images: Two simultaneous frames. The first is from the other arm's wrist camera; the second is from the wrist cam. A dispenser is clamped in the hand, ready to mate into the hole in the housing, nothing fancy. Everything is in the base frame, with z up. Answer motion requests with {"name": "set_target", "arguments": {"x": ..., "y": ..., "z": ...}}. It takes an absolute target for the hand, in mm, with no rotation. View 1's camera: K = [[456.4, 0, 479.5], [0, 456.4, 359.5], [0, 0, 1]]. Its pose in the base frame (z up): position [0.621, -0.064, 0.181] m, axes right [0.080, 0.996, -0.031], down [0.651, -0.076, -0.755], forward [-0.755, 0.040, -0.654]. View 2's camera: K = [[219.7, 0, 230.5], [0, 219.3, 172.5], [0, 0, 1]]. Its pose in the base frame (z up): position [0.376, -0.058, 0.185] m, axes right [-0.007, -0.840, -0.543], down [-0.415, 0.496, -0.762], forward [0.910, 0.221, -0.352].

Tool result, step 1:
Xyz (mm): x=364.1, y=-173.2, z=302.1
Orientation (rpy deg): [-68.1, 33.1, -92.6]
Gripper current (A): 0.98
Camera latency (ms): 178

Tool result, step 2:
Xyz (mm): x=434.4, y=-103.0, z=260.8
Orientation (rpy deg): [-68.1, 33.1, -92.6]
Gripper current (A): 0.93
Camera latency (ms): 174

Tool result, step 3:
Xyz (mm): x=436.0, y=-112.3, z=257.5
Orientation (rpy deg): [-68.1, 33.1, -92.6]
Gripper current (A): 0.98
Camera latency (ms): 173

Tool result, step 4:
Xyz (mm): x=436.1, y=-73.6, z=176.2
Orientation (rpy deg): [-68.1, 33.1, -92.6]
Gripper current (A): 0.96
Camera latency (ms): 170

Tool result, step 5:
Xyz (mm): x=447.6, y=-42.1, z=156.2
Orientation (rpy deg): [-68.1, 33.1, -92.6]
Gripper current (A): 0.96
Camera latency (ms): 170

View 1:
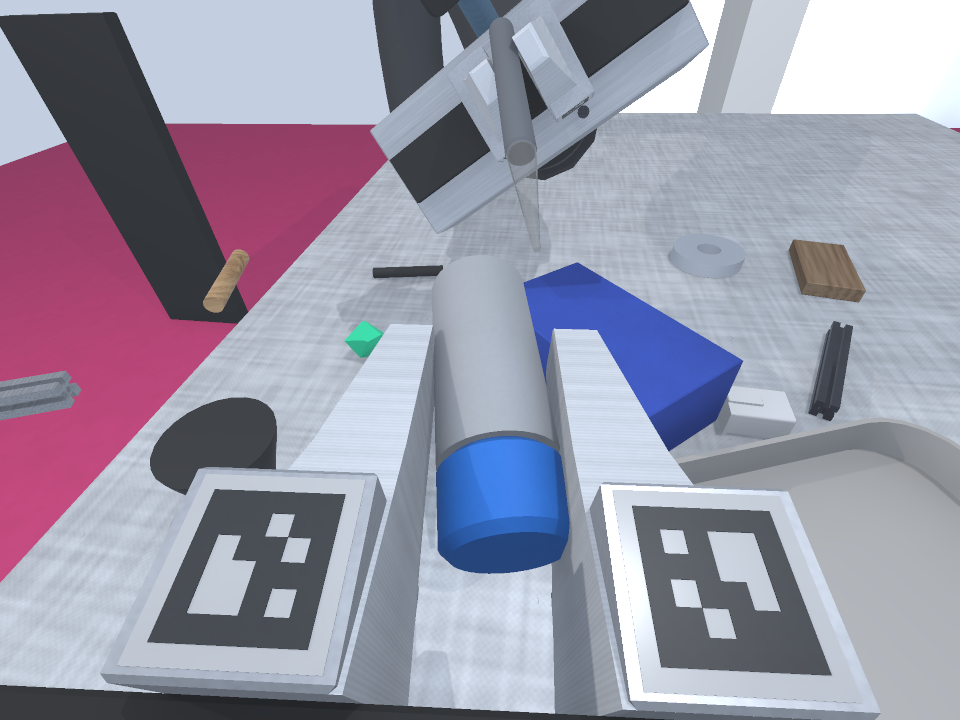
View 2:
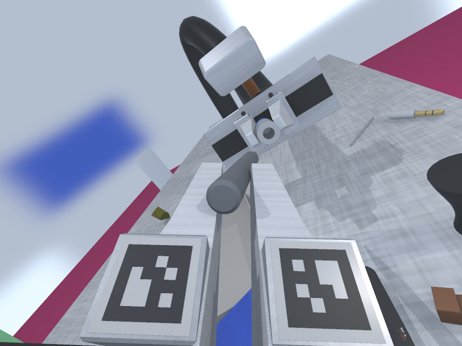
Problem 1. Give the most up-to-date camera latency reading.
170 ms
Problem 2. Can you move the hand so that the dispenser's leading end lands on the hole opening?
{"name": "set_target", "arguments": {"x": 465.7, "y": -57.0, "z": 157.5}}
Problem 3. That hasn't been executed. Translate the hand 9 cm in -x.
{"name": "set_target", "arguments": {"x": 357.6, "y": -42.1, "z": 156.2}}
